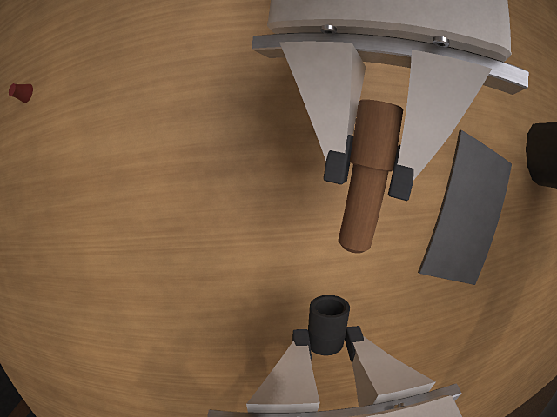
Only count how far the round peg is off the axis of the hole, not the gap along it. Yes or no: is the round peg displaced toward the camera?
Yes

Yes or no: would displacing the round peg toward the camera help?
No

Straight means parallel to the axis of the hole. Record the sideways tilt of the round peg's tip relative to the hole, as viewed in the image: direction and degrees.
Left, 8°

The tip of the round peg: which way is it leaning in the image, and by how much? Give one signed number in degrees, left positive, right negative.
8°

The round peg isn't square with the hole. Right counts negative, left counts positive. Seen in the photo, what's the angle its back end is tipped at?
-8°

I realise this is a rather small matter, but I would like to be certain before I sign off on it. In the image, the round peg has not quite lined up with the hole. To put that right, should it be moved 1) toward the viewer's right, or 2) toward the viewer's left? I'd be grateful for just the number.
2
